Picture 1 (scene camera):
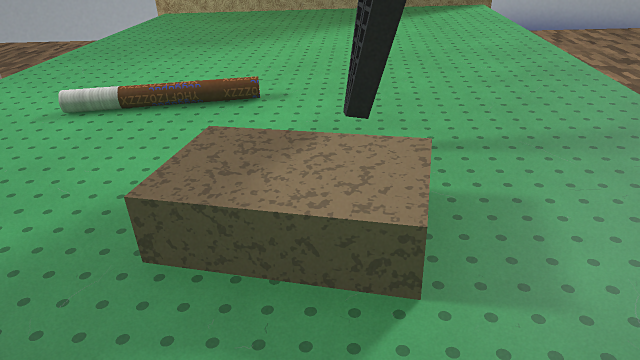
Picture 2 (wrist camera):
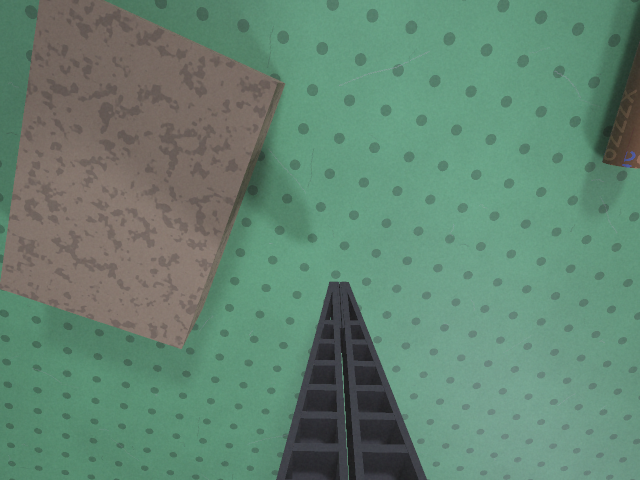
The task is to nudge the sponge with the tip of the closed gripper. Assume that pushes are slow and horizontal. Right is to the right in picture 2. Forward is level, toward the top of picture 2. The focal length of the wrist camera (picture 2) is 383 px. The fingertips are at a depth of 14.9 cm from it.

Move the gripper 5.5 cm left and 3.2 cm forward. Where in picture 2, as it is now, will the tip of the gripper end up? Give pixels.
(186, 216)

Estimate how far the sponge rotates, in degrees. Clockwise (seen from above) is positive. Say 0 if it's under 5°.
0
